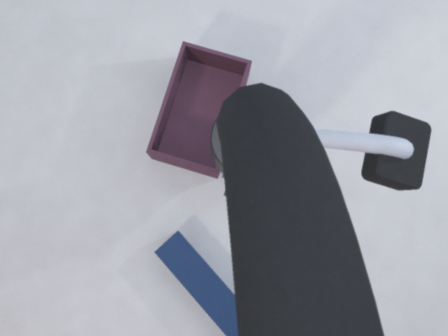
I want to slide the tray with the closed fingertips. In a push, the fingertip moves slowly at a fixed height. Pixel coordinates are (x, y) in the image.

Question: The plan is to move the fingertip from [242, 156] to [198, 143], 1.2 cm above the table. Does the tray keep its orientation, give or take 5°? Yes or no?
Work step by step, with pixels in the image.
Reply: In the image, it goes mostly left.
The center of mass is at [200, 112].
The push's line passes below the center of mass.
Pushing left, below the center of mass, turns it clockwise.
Answer: No
